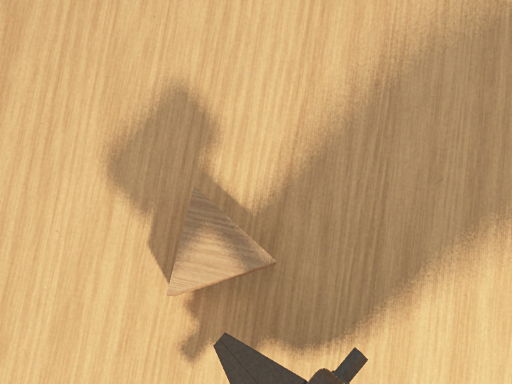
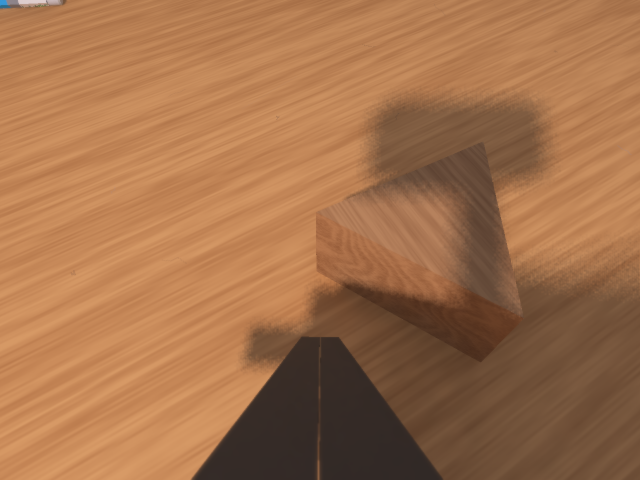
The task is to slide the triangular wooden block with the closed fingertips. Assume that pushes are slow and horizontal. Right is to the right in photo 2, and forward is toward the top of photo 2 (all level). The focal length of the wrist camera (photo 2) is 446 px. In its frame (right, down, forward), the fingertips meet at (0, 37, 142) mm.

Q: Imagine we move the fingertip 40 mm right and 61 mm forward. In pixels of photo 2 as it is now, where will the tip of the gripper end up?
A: (420, 204)

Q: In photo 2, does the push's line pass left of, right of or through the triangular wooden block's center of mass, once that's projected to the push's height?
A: Left of it

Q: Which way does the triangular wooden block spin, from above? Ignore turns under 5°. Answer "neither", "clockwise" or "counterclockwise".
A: clockwise
